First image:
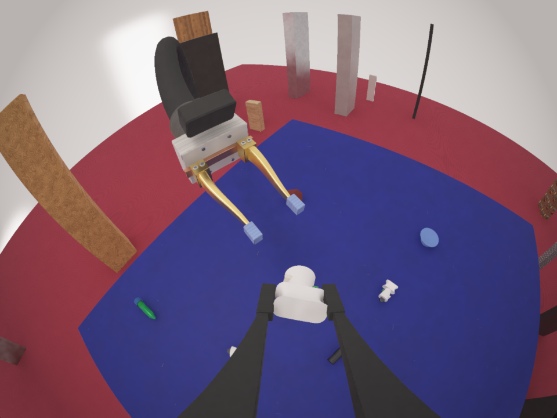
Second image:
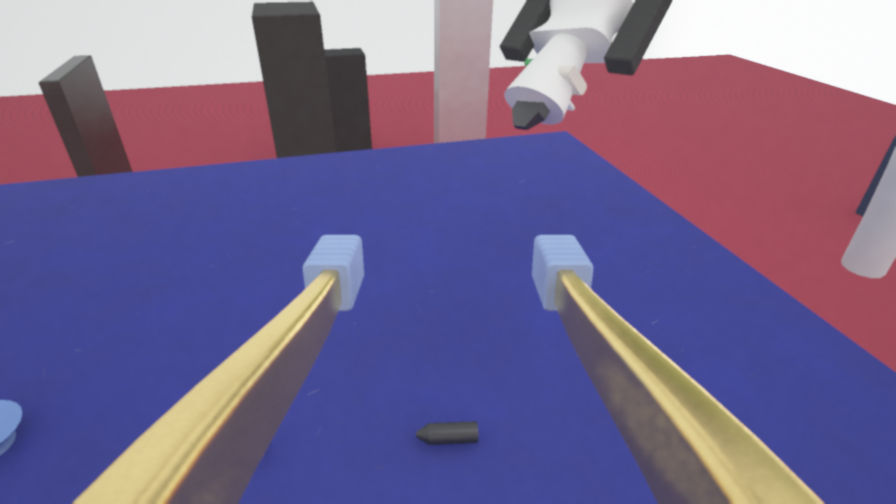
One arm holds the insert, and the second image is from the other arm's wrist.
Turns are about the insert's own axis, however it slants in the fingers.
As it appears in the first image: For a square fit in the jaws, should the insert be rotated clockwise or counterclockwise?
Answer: Counterclockwise
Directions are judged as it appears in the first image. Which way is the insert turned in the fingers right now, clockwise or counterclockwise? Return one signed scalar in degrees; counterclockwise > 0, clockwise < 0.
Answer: -11.9
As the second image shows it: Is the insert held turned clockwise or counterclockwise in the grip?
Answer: Counterclockwise
